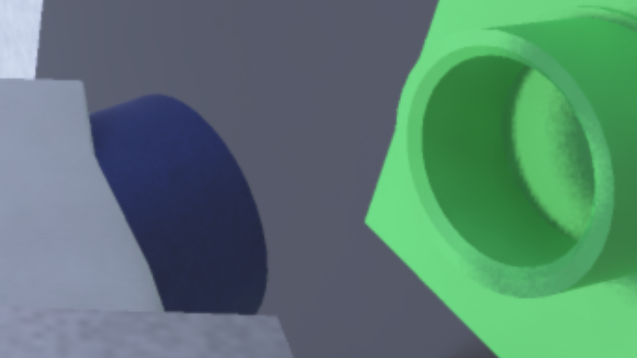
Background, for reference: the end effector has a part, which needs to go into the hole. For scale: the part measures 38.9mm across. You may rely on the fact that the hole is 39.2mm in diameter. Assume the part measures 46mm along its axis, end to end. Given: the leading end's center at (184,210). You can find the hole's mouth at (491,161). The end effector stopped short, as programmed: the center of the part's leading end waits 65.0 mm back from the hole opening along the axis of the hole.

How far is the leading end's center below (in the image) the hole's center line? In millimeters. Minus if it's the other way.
-1.0
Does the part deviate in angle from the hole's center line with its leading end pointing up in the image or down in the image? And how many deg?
10° up
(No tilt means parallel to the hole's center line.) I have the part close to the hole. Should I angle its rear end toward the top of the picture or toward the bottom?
Top
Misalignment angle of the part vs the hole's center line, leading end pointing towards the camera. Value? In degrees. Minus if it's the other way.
-2
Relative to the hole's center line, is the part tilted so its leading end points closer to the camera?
No
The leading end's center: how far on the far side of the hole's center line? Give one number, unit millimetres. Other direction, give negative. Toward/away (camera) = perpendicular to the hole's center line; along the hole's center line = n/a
-0.6
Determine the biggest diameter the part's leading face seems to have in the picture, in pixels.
249
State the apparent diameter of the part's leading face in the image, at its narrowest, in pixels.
124
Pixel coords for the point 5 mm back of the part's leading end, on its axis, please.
(159,220)
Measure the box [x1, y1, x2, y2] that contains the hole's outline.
[413, 57, 586, 269]
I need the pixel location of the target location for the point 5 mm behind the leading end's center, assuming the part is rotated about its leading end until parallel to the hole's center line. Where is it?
(157,215)
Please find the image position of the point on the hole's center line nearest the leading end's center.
(184,217)
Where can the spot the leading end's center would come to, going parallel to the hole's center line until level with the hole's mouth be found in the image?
(492,155)
